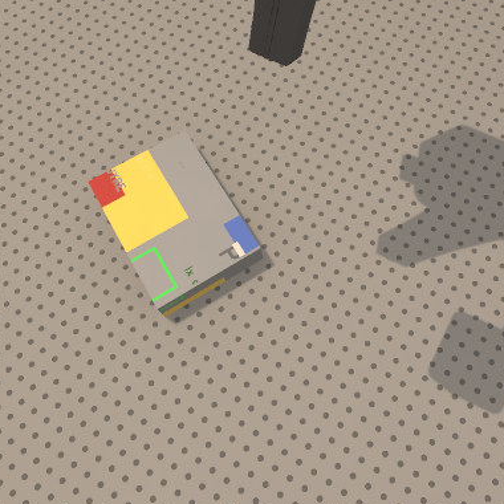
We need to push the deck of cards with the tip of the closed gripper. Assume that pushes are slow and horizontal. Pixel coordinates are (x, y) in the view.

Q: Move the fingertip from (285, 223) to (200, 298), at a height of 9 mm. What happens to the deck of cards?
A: It slides, and turns clockwise by about 40° (seen from above).
